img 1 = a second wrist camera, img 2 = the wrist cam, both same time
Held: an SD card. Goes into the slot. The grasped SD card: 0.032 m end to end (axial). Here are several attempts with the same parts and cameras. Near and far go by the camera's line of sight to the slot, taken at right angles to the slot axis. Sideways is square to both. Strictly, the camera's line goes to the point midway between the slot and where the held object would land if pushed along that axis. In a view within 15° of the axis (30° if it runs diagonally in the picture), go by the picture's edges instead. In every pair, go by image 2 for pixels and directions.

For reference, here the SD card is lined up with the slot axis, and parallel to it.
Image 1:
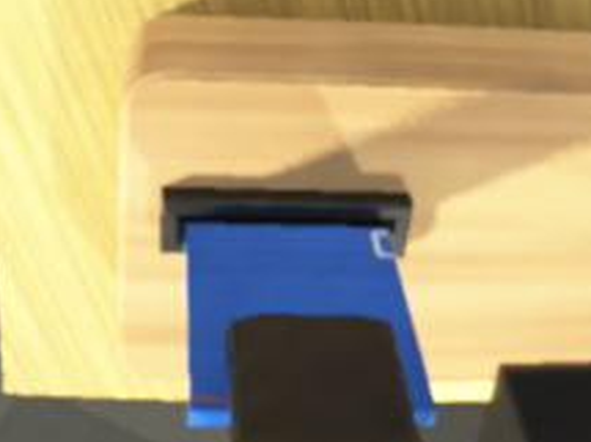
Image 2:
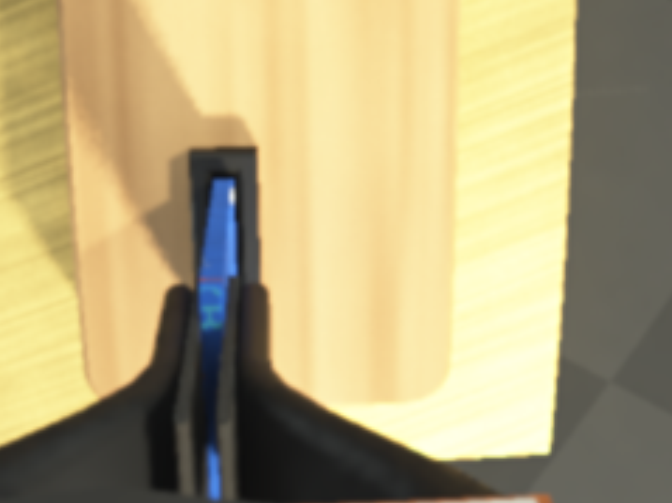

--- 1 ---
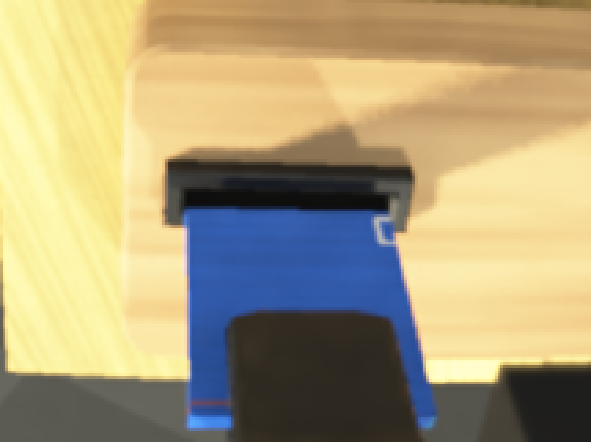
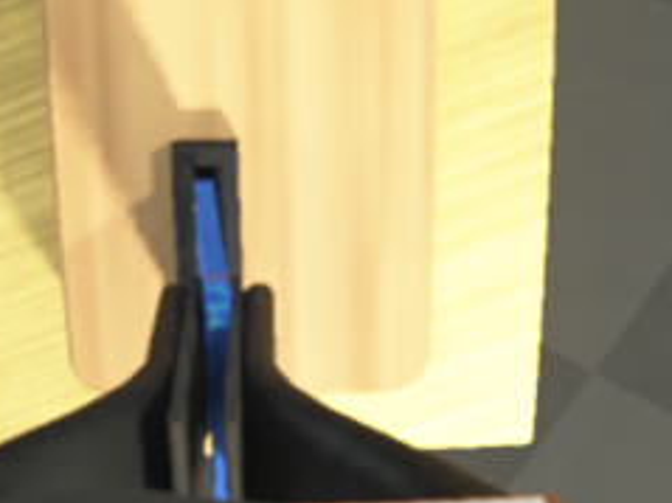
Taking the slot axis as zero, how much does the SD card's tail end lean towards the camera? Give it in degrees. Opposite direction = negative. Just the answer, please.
+1
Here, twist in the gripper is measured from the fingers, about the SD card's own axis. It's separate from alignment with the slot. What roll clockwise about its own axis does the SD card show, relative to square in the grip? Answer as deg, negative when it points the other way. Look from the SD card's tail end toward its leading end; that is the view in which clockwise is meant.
0
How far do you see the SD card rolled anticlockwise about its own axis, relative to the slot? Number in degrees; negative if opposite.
0
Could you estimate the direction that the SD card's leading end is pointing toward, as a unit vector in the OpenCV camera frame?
[-0.11, -0.24, 0.97]

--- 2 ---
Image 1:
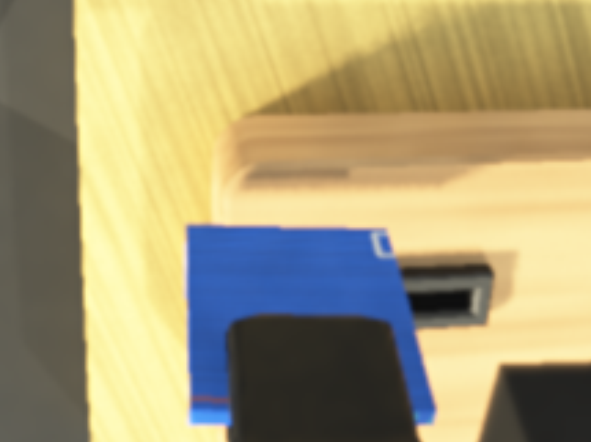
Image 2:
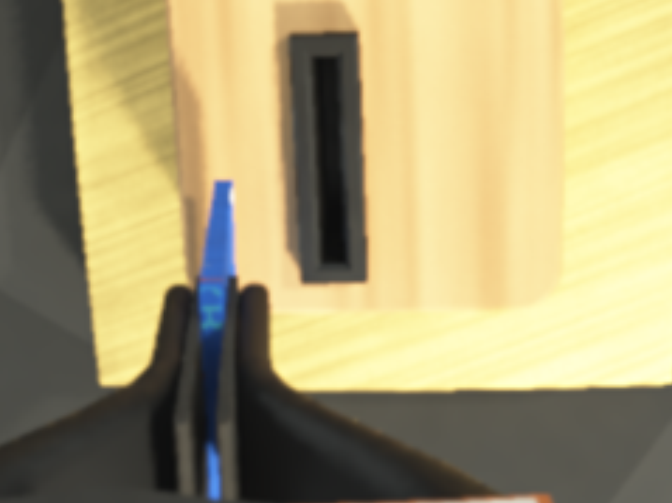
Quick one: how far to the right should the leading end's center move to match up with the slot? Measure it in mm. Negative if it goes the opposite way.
+5.2
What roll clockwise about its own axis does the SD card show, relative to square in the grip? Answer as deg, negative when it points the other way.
0
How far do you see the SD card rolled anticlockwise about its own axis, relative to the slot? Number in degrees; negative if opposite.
-2
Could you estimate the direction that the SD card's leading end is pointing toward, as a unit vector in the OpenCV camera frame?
[-0.02, -0.24, 0.97]

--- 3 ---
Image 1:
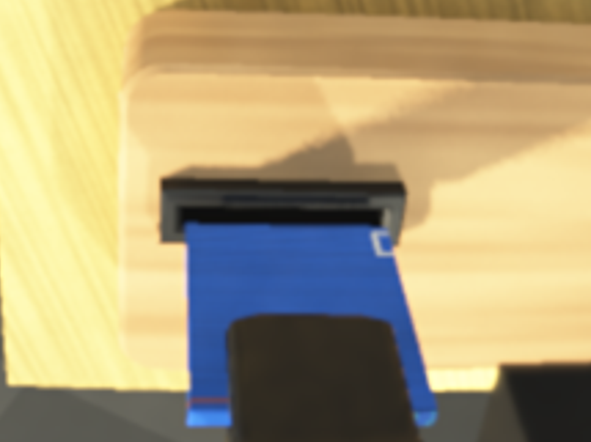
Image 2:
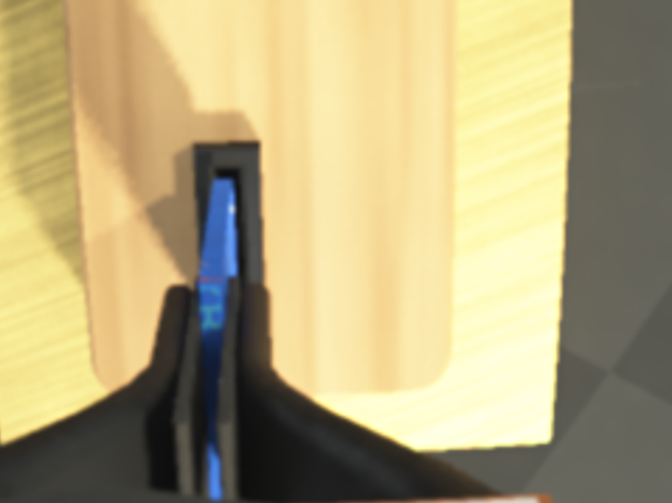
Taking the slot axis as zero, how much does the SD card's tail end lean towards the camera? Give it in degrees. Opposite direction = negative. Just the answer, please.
0
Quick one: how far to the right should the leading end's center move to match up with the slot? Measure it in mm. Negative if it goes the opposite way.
+0.4
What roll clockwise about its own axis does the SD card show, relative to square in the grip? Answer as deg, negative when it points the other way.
0
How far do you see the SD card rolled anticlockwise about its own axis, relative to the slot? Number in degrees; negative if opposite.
0
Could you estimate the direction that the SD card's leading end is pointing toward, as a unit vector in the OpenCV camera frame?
[-0.02, -0.24, 0.97]

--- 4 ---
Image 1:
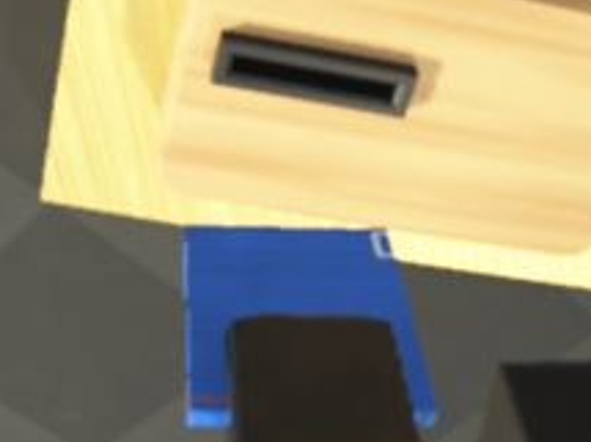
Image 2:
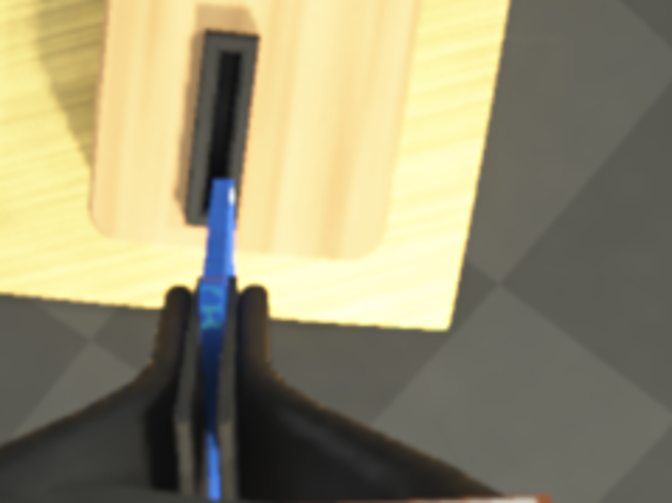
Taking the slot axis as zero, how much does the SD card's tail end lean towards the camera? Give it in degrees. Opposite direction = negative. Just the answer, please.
+3
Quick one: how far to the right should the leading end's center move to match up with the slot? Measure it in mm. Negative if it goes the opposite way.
+1.6
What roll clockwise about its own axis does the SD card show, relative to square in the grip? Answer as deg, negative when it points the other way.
0
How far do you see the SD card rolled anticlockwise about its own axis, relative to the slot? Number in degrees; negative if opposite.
+8
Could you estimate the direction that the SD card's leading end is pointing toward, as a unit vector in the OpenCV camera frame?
[-0.02, -0.24, 0.97]
